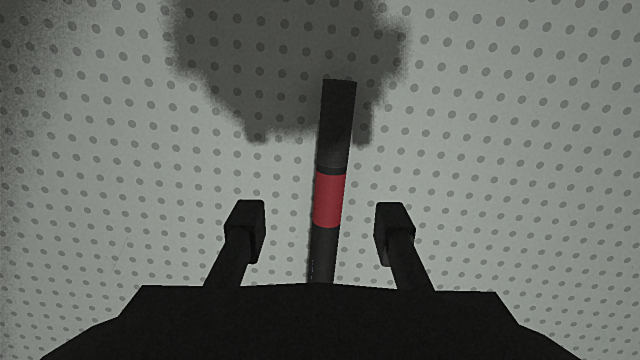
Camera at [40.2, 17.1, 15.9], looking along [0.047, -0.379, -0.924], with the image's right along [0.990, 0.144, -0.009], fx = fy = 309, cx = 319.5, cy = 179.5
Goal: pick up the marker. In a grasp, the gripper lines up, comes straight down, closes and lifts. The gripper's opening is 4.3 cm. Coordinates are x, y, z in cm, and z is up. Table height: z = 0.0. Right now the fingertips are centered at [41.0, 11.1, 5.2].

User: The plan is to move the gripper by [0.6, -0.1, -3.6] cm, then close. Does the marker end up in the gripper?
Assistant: No.
